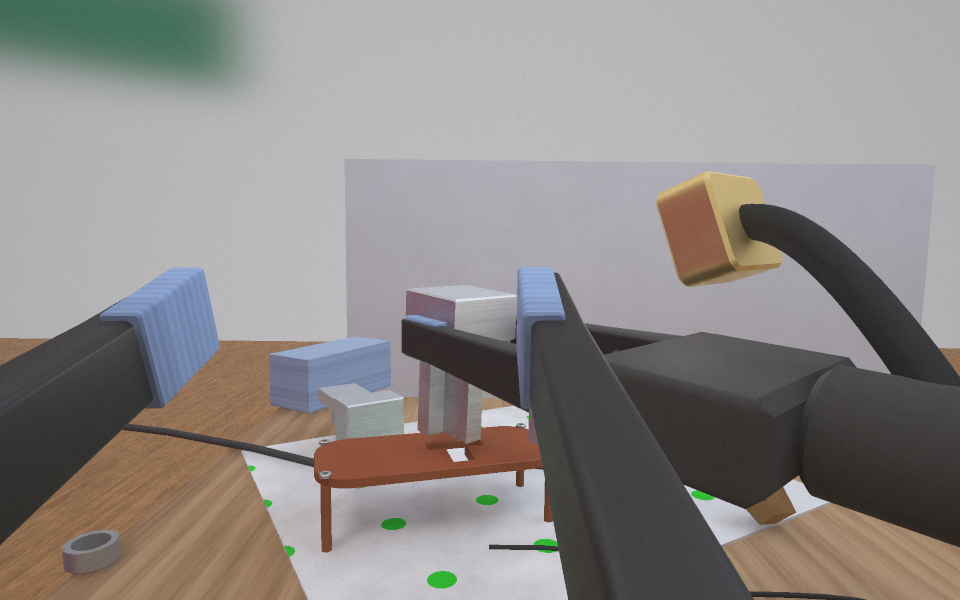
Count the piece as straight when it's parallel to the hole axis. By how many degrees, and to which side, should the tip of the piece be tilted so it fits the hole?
2° to the right

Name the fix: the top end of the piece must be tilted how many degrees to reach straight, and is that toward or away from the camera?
3 degrees away from the camera

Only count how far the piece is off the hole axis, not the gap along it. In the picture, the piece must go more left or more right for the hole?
More right

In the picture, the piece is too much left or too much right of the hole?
Too much left

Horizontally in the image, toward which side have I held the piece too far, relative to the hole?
The left.

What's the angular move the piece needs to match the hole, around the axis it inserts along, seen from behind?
26 degrees clockwise

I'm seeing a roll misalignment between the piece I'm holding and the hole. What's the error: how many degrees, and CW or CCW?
26° CCW
